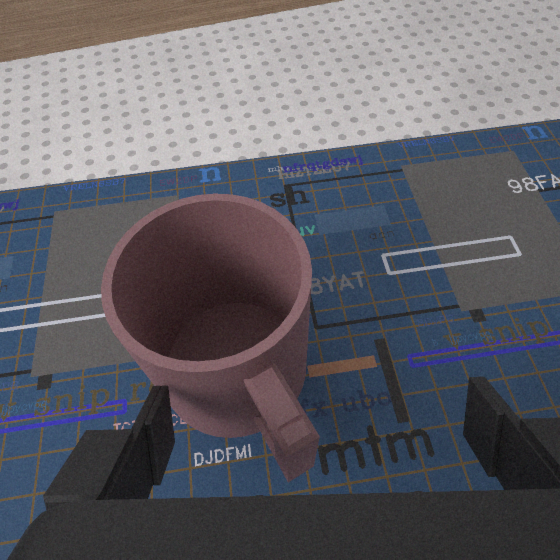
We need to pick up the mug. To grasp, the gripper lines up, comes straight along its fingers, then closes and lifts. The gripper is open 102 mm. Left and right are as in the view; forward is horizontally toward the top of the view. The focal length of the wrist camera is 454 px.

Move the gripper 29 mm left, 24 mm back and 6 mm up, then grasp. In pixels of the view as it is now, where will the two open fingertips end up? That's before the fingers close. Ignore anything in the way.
(66, 486) and (394, 478)

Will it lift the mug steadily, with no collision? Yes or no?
No

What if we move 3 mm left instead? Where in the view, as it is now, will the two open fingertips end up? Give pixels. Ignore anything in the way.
(164, 414) and (457, 406)

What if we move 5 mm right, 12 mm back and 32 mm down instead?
(200, 466) and (459, 460)

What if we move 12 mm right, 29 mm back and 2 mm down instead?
(199, 506) and (520, 498)
